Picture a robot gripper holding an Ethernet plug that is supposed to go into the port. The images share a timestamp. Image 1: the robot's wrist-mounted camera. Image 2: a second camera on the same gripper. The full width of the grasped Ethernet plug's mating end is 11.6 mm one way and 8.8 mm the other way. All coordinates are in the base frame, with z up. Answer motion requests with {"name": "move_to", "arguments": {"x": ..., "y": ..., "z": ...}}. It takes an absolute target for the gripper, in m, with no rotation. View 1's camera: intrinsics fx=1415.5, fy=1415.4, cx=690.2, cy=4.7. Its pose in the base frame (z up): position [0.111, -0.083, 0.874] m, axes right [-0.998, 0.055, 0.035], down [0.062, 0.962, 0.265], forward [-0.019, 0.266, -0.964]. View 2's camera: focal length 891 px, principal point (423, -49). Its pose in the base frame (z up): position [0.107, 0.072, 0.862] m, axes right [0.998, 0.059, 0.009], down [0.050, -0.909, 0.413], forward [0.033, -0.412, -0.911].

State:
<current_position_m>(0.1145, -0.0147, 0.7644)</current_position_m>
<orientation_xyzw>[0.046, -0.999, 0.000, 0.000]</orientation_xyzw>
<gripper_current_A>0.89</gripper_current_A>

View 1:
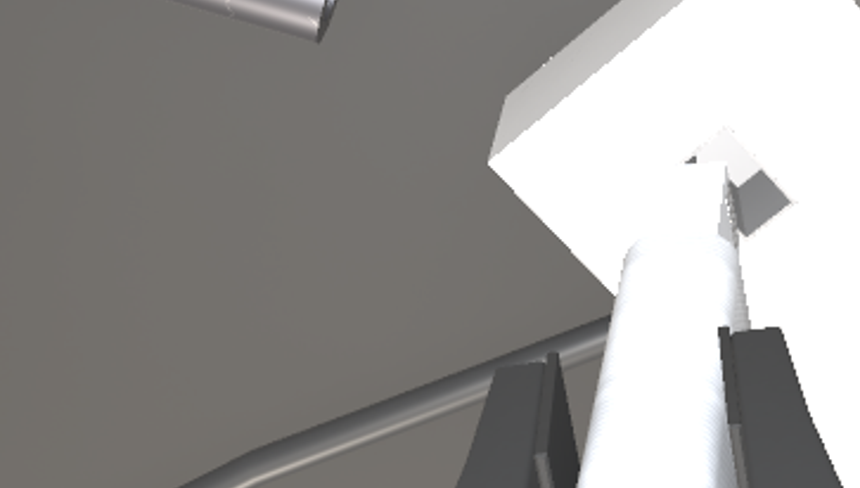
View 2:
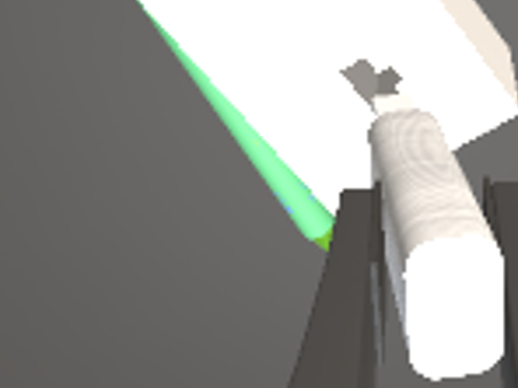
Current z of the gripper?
0.7644 m
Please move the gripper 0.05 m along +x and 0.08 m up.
{"name": "move_to", "arguments": {"x": 0.1645, "y": -0.0147, "z": 0.8444}}
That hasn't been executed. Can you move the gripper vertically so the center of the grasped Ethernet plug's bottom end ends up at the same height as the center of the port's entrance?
{"name": "move_to", "arguments": {"x": 0.1145, "y": -0.0147, "z": 0.7545}}
